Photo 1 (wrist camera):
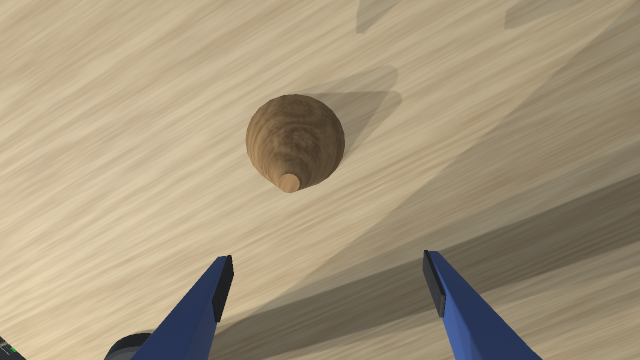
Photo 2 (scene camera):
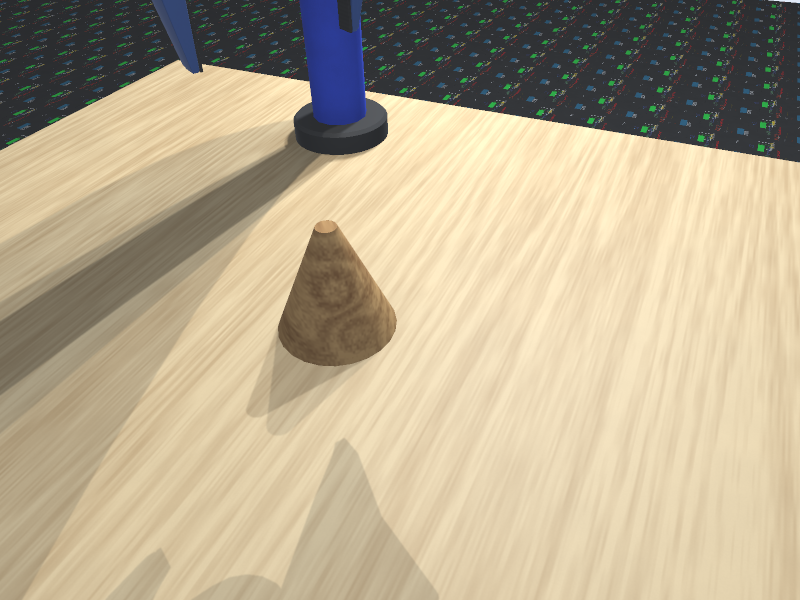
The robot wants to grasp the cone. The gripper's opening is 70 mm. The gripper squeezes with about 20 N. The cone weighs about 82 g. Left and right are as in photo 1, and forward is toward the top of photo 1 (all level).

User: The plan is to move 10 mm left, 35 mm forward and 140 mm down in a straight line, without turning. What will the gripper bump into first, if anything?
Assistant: Nothing
